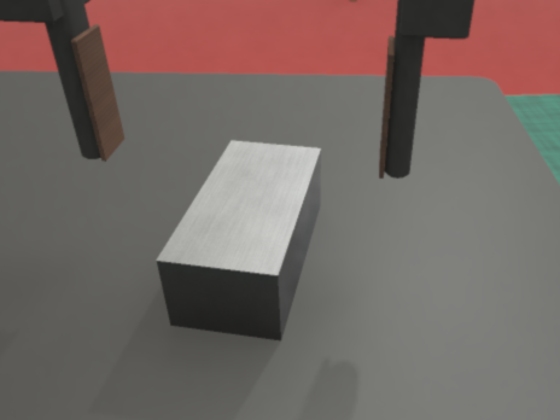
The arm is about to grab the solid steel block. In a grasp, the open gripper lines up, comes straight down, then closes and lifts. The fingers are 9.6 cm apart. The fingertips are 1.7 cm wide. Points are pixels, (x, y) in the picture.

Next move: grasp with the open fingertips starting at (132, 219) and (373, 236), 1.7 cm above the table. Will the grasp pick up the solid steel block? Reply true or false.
true
